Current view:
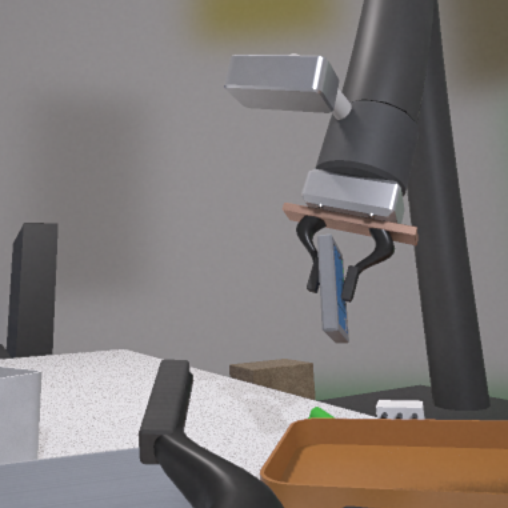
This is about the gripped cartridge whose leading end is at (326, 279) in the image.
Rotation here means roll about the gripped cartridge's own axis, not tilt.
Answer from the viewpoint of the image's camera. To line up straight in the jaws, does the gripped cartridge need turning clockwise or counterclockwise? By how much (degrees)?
18° clockwise
